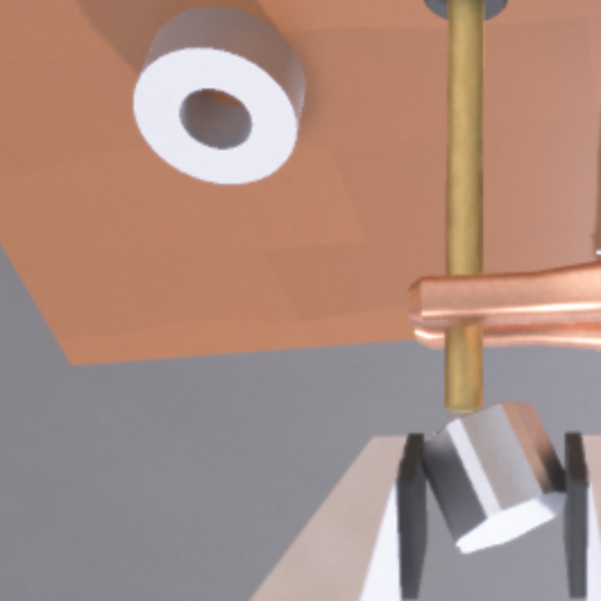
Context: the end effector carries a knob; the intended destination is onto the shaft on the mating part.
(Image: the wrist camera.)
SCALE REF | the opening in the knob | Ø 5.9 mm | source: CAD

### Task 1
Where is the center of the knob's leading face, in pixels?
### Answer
x=474, y=431

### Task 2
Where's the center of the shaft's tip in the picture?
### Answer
x=463, y=409

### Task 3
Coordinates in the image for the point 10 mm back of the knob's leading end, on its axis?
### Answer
x=503, y=494

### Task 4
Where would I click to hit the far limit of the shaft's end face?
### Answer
x=463, y=413

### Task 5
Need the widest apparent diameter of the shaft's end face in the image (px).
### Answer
38 px

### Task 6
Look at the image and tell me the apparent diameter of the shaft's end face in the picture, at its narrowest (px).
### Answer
8 px

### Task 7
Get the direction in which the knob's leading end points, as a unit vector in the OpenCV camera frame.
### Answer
[-0.41, -0.86, 0.29]

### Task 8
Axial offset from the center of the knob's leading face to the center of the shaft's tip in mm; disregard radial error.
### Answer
4.1 mm

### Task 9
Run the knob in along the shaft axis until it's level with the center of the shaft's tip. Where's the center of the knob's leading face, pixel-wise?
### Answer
x=474, y=403

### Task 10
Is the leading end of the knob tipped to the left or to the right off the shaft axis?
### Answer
left

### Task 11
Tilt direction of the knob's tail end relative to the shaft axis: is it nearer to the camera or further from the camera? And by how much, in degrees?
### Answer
nearer, 8.4°

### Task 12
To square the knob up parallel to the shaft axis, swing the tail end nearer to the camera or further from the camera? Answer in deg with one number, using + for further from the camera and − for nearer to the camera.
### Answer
8.4

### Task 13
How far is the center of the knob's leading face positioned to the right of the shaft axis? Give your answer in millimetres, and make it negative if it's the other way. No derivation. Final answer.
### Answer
1.5
